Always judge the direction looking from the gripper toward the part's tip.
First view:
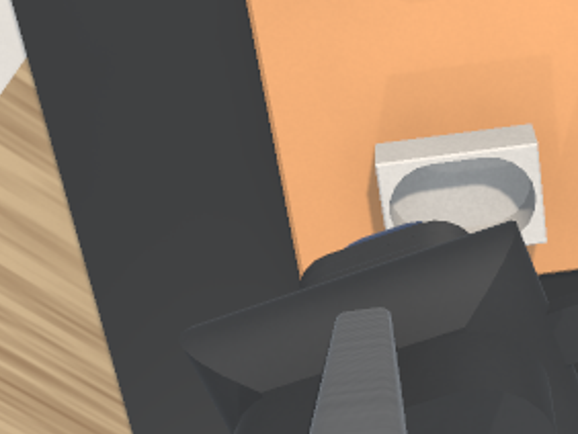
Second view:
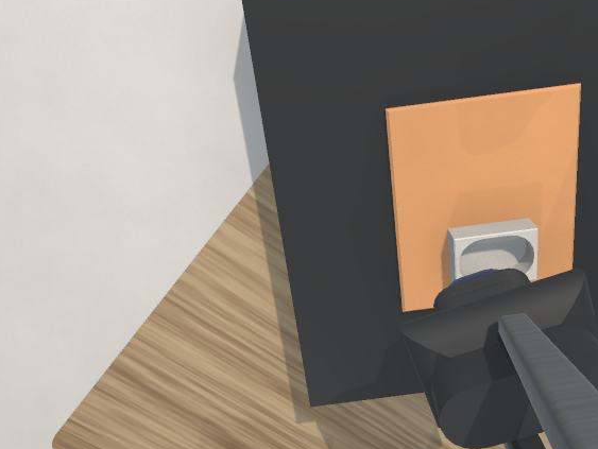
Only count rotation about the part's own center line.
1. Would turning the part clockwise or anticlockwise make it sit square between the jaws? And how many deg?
clockwise, 14 degrees
